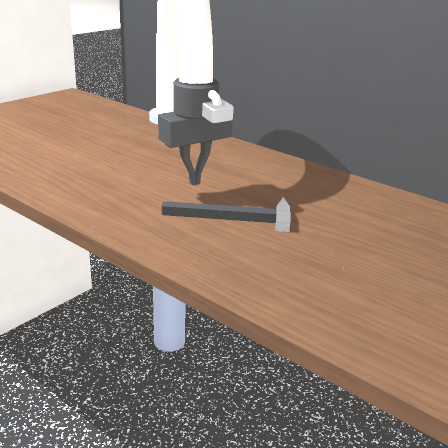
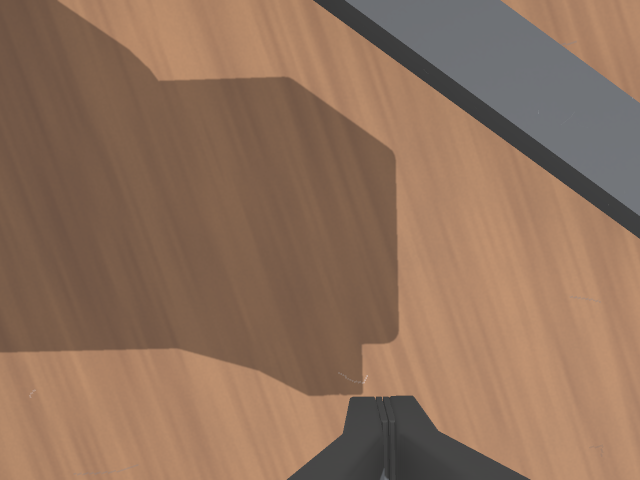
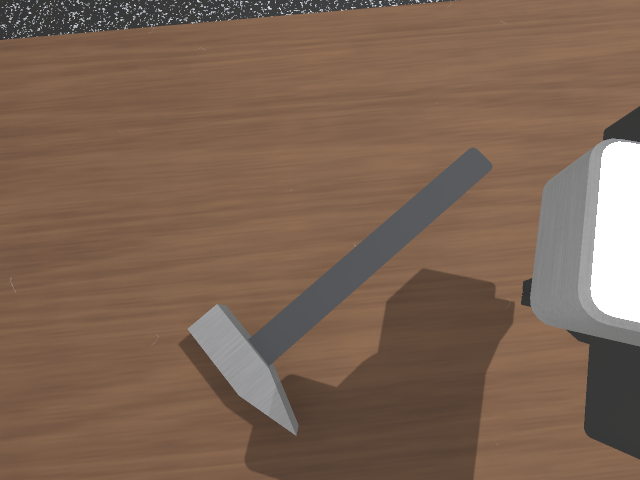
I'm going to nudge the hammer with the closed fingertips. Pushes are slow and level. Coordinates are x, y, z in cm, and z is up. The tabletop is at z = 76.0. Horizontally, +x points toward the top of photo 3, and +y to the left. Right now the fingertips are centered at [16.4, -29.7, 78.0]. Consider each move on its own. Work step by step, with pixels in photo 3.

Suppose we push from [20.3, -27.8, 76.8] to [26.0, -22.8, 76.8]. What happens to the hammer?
Center of mass: [260, 345]
Path: [485, 235] to [404, 151]
Looking along the push, its line passes 15.2 cm right of the center of mass.
Pushing on the right turns it counterclockwise.
Answer: It slides, and turns counterclockwise by about 20° (seen from above).

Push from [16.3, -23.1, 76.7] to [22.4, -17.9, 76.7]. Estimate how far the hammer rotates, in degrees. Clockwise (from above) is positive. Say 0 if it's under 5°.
Center of mass: [260, 345]
Path: [416, 298] to [331, 204]
Looking along the push, its line passes 9.1 cm right of the center of mass.
Pushing on the right turns it counterclockwise.
Answer: -31
